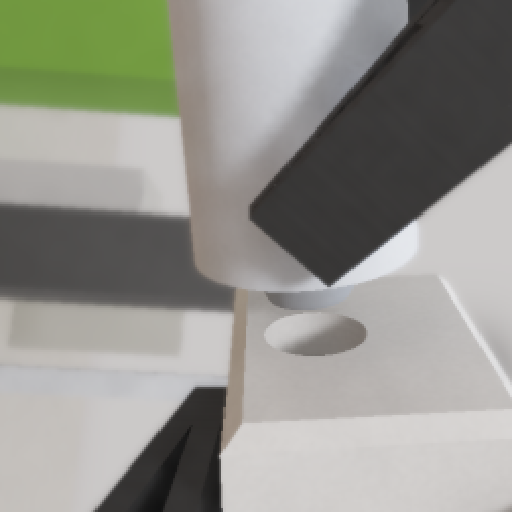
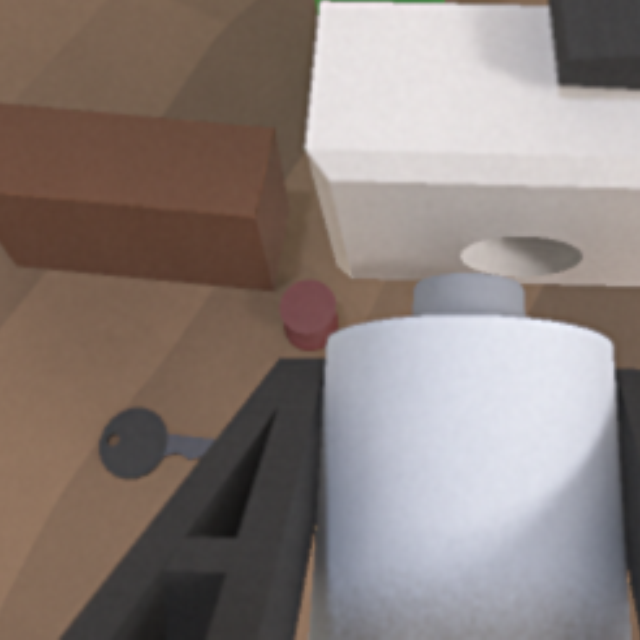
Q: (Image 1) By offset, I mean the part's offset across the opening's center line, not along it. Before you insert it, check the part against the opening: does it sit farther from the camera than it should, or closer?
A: Farther
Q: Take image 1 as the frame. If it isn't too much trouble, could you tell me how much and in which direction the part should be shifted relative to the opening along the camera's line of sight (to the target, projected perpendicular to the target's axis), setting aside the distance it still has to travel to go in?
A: 5.0 mm toward the camera
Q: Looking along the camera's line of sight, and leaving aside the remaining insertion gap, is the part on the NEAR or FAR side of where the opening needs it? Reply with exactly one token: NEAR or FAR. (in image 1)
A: FAR
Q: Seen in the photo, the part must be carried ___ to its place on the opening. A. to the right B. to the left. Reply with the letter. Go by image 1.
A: A
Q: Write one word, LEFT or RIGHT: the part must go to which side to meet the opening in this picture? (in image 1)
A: RIGHT
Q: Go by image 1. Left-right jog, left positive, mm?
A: -0.7 mm
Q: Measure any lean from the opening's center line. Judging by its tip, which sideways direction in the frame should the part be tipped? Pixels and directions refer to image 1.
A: Left
